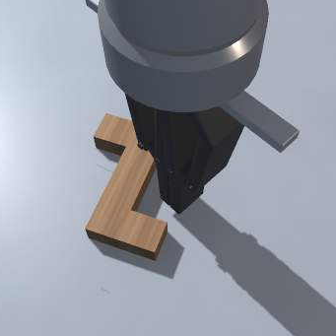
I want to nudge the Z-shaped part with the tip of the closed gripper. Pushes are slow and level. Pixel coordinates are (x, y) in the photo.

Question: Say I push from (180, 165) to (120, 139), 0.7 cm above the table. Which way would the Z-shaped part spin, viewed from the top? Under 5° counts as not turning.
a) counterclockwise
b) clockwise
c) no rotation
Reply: a
